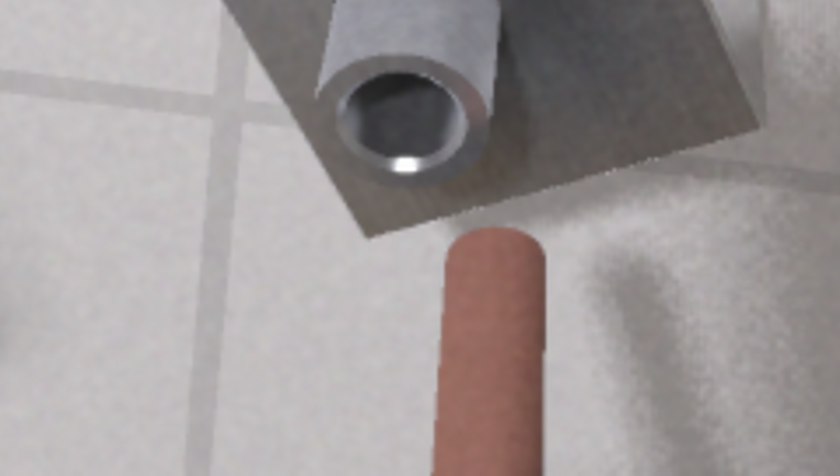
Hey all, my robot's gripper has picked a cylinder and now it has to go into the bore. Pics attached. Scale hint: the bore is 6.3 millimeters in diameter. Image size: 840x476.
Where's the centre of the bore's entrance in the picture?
(401, 122)
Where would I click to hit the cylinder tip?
(495, 260)
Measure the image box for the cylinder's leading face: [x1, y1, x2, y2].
[445, 226, 546, 293]
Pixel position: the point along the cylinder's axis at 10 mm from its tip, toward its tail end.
(489, 421)
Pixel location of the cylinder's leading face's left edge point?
(445, 257)
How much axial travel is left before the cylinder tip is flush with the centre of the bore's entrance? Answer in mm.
4.4 mm
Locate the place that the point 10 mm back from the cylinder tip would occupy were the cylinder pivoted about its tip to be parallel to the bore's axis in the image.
(483, 412)
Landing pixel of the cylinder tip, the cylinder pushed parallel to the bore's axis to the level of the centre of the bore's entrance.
(500, 201)
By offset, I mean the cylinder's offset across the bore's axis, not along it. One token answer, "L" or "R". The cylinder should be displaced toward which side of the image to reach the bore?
L
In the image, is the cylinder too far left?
No
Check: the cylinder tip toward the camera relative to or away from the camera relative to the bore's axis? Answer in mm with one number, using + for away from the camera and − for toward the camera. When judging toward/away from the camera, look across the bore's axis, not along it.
5.2
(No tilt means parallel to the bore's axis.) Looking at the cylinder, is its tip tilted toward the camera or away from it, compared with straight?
toward
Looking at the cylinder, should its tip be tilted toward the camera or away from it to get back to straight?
away
